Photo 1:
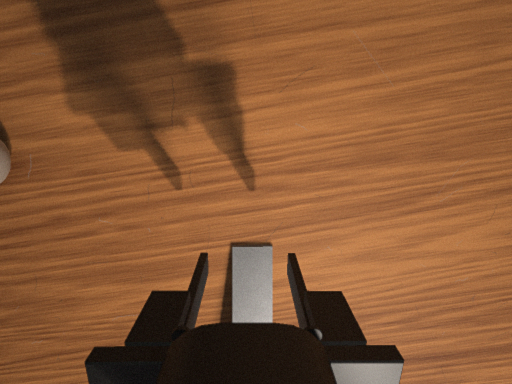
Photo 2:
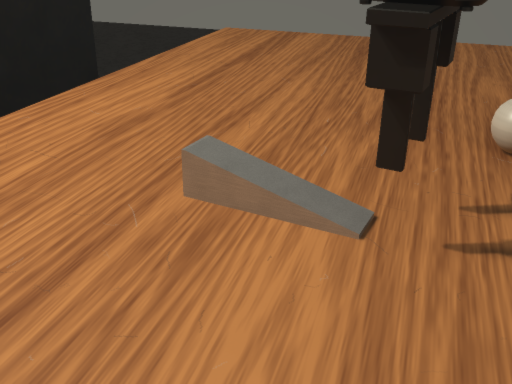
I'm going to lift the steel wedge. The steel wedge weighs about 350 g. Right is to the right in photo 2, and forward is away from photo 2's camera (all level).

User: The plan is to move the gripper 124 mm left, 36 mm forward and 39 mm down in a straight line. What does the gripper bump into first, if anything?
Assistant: The steel wedge
